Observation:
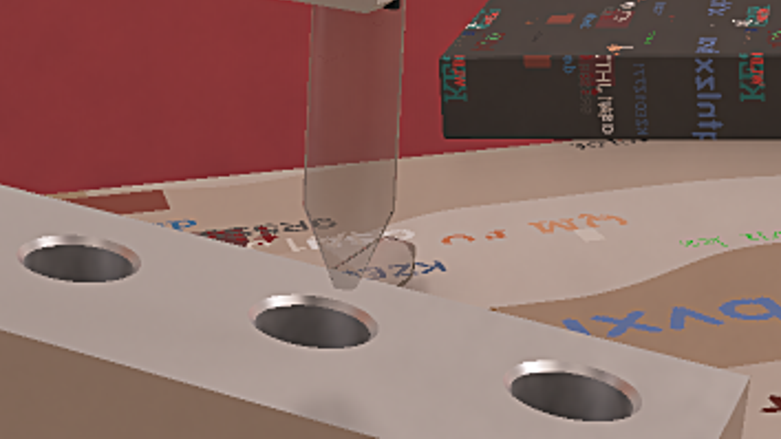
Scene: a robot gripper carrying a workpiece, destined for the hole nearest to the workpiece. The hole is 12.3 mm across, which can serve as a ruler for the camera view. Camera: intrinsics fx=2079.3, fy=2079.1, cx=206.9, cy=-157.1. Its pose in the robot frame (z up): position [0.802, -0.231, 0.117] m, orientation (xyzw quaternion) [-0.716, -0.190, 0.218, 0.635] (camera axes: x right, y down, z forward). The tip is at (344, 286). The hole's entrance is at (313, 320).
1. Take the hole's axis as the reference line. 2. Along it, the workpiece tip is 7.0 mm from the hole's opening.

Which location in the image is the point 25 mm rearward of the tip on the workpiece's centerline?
(356, 46)
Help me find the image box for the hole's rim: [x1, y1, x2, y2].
[255, 297, 371, 345]
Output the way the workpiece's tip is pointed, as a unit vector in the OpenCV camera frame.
[-0.04, 0.99, 0.14]
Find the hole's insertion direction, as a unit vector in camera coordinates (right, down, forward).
[-0.09, 0.98, 0.17]
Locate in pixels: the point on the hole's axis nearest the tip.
(320, 258)
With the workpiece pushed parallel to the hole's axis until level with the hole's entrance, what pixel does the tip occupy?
(337, 350)
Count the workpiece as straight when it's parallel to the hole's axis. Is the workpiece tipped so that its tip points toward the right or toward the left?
Its tip points toward the right.
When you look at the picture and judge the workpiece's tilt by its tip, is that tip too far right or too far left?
The tip is too far right.
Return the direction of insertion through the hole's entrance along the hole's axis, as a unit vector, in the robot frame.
[-0.18, -0.03, -0.98]
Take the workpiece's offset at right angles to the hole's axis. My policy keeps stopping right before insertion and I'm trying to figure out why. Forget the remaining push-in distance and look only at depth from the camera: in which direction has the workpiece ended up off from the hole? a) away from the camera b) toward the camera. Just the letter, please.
b
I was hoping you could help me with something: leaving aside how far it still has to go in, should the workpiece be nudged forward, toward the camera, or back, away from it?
back
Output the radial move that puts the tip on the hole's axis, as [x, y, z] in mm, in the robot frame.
[-5.6, 4.7, 0.9]
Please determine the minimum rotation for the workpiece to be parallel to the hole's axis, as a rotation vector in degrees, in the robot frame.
[0, 4, 0]
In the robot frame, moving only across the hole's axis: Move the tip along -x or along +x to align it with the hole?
-x
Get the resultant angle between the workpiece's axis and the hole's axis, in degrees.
3.9°
